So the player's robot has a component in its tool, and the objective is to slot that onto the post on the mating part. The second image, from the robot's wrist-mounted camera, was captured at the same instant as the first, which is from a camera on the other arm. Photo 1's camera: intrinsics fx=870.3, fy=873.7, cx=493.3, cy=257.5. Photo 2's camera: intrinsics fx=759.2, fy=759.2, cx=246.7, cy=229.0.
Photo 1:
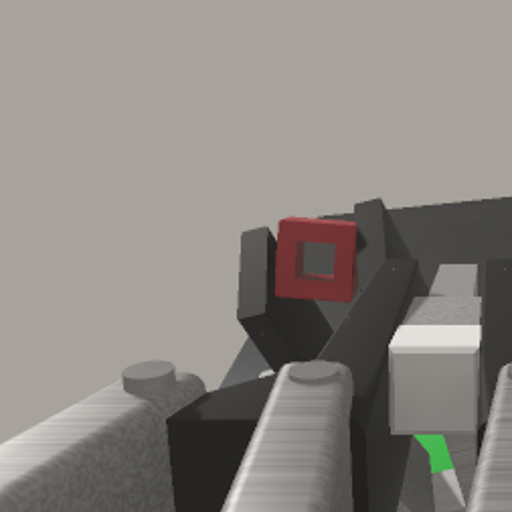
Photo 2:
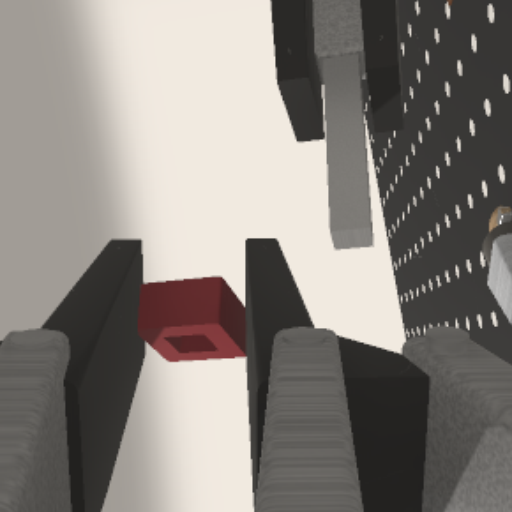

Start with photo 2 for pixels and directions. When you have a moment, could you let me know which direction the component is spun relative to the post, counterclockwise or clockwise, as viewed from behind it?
Counterclockwise

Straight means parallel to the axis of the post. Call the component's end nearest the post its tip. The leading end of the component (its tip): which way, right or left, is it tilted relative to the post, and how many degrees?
Right, 2°

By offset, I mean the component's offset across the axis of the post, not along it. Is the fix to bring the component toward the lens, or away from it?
Toward the lens, 8.2 mm.

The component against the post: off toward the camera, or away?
away

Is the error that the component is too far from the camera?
Yes

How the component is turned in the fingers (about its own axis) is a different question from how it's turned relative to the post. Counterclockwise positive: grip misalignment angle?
+19°

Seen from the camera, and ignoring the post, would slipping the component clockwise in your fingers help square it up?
Yes

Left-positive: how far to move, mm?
-27.0 mm

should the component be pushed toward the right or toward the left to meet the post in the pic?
toward the right

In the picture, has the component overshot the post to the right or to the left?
It has overshot to the left.
